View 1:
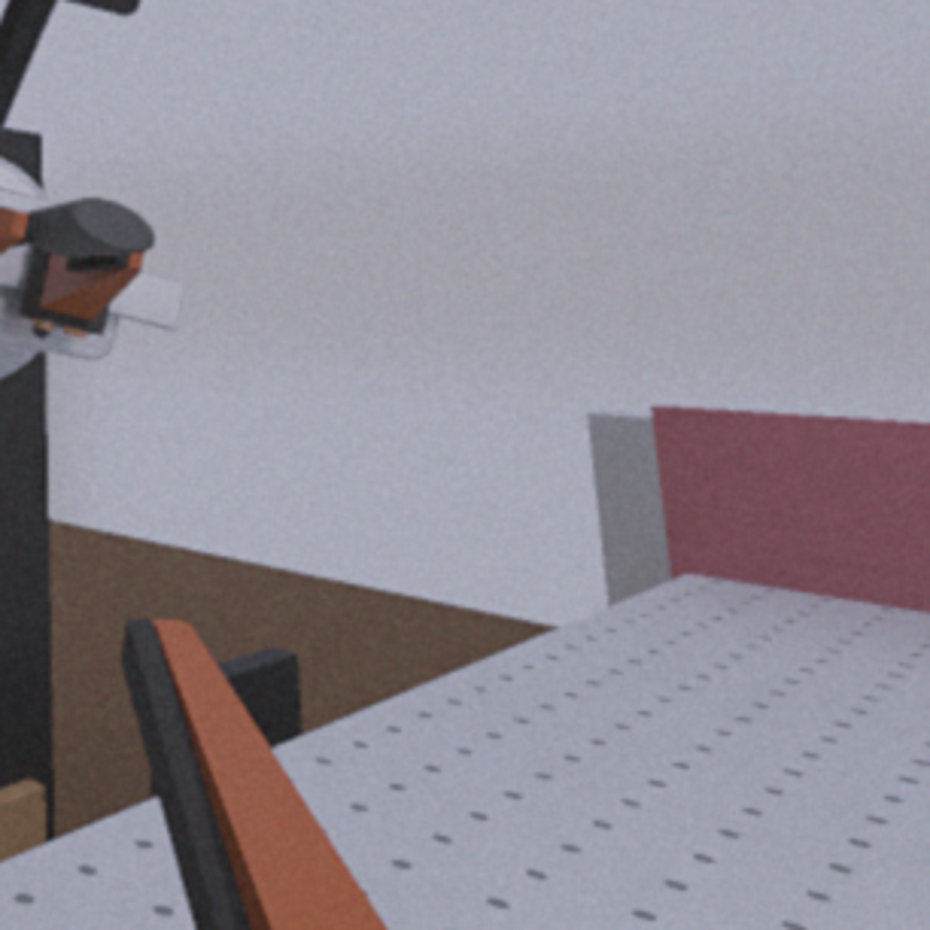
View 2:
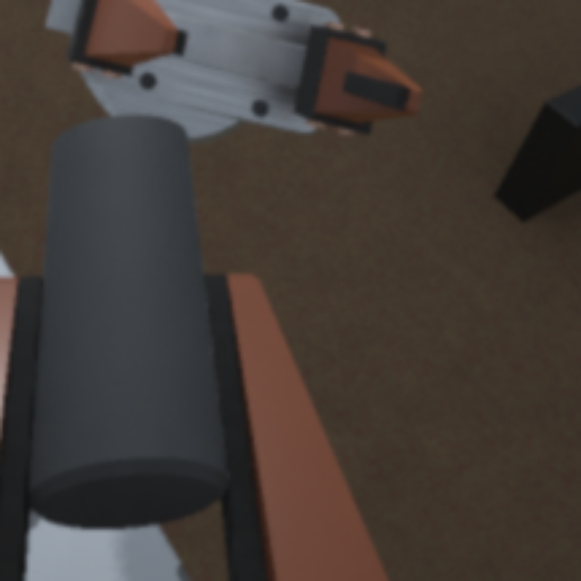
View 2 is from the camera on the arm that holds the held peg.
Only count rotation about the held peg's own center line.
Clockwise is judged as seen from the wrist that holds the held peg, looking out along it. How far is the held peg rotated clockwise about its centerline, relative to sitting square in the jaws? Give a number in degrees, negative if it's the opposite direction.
-8

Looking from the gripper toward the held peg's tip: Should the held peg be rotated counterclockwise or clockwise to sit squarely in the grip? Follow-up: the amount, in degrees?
Clockwise, 8°

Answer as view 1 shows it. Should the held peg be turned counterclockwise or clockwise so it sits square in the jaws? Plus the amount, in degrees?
Counterclockwise, 8°

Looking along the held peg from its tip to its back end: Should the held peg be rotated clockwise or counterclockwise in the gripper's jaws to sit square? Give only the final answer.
Counterclockwise
